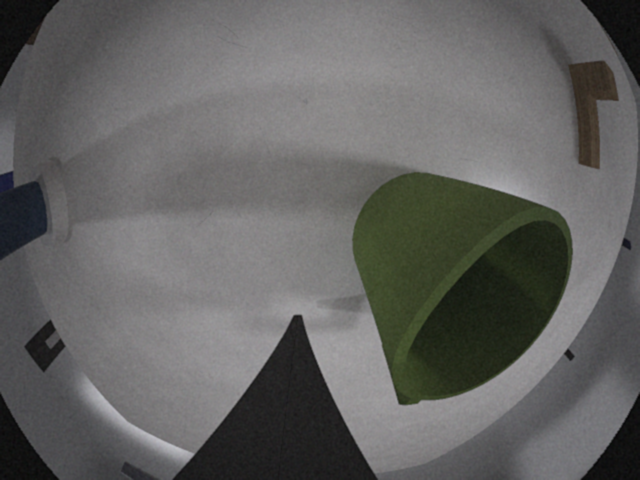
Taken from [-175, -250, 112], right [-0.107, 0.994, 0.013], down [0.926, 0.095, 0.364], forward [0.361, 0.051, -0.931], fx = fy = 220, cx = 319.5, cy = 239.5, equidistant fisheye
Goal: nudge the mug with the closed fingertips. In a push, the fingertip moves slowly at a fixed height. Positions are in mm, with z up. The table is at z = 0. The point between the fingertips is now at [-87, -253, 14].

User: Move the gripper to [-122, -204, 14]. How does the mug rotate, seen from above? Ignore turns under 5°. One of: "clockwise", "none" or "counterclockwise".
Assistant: none

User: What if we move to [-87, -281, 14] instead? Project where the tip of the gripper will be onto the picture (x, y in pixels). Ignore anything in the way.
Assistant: [251, 312]

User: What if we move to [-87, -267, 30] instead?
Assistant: [269, 334]
